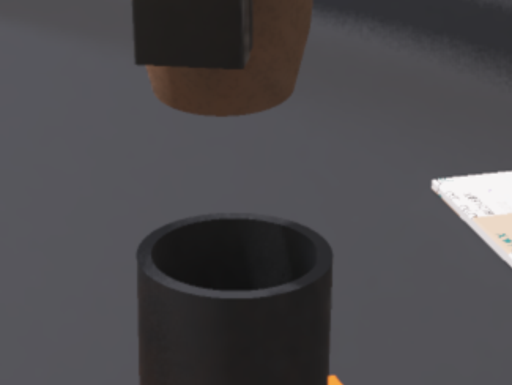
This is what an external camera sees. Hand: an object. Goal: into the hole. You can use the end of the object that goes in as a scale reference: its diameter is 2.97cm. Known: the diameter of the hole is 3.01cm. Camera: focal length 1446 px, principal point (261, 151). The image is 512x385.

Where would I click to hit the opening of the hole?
(234, 252)
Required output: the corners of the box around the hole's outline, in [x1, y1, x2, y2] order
[151, 218, 318, 291]
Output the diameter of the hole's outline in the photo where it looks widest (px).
167
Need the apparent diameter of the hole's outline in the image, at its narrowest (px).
73
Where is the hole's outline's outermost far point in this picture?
(234, 218)
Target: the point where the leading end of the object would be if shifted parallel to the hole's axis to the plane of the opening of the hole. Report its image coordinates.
(222, 249)
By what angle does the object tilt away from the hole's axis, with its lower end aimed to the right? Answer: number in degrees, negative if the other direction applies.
1
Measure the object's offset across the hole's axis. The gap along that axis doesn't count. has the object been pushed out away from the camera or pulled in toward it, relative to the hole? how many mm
pushed out away from the camera, 1.6 mm
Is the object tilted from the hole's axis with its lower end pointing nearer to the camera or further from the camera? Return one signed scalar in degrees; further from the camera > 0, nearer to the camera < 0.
5
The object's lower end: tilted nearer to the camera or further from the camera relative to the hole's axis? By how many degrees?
5° further
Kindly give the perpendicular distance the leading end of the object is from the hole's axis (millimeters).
2.7
